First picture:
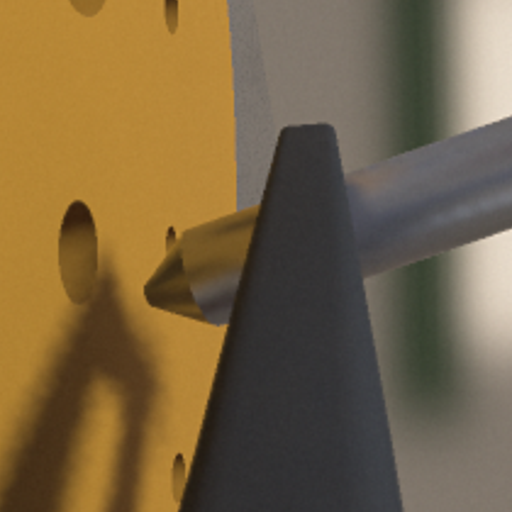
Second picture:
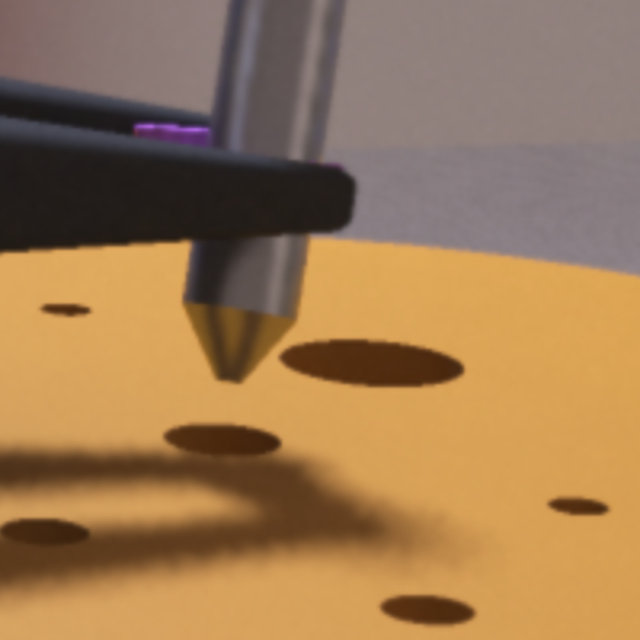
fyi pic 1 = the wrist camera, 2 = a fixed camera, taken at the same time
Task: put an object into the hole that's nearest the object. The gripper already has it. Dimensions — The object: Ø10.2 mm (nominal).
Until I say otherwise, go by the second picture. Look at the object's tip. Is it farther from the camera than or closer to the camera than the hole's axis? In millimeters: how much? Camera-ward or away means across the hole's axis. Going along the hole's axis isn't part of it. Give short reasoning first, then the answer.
The second picture: tip at (228, 382), hole at (222, 439)
The first picture: tip at (148, 295), hole at (79, 252)
Let g be the gap along the axis, d the offset away from the second picture's camera, and s the offset to the right in the second picture
s ≈ 0.2 mm
In the second picture it looks 5.0 mm out along the axis: 0.96 g + 0.27 d = 5.0
In the first picture it looks 4.4 mm across the axis (down is positive): -0.9 d - 0.44 s = 4.4
Solving: g = 6.6 mm, d = -5.0 mm
So: 5.0 mm closer
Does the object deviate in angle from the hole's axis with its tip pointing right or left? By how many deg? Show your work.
Tip at (228, 382)
30 mm back along its center line: (281, 40)
If it were straight, that would be at (249, 38)
The difference has a component of 32.1 px right
At about 11.71 px/mm, that's 32.1 / 11.71 = 2.7 mm
Its rear end leans asin(2.7 / 30) = 5° that way, so its tip points left
So: 5° left
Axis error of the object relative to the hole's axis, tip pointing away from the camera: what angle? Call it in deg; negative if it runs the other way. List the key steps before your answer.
If it were straight, the object would be seen about 75° from end-on
It's seen about 92° from end-on
Its rear end leans 92 - 75 = 17° farther from the camera, so its tip points closer to the camera
So: -17
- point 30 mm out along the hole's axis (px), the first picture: (379, 250)
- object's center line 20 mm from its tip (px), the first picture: (334, 233)
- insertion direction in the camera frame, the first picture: [-0.99, 0.02, 0.11]
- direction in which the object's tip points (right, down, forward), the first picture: [-0.94, 0.33, 0.14]
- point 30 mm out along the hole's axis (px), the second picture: (243, 104)
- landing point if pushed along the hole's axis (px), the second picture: (224, 455)
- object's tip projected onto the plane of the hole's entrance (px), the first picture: (88, 295)
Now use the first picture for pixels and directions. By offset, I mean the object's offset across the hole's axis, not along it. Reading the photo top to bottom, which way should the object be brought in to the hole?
Toward the top
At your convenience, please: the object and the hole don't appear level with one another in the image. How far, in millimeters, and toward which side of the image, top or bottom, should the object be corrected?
Toward the top, 4.3 mm
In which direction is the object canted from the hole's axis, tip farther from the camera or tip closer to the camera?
farther
